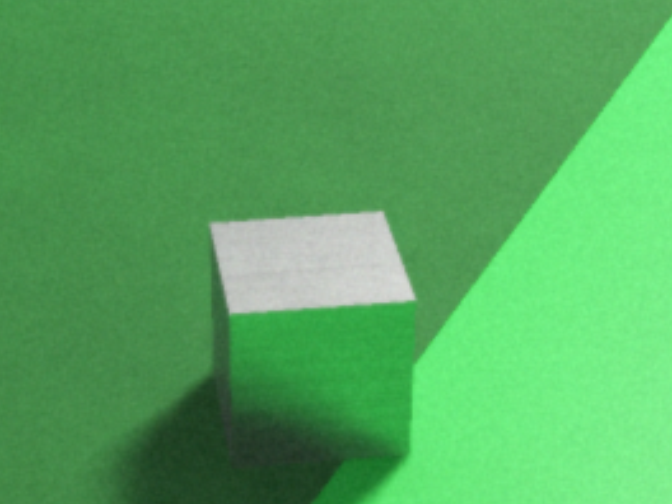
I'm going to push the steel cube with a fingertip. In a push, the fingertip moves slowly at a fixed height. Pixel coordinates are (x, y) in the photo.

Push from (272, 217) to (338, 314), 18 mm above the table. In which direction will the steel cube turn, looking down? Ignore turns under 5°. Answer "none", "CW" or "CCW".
CW
